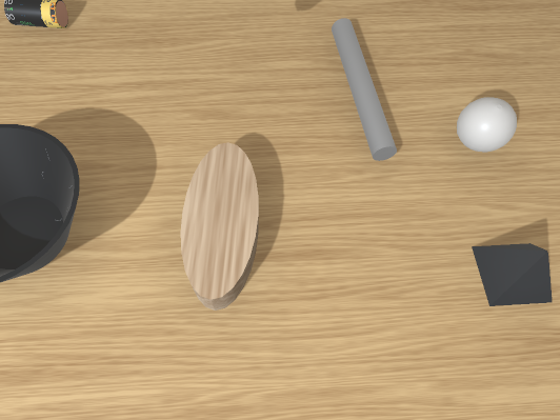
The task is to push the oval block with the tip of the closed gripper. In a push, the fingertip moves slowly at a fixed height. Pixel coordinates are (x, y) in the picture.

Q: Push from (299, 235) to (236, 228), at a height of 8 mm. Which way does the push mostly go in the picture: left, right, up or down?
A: left

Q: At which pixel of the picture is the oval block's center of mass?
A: (222, 222)

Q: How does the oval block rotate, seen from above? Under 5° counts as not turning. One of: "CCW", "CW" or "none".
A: none
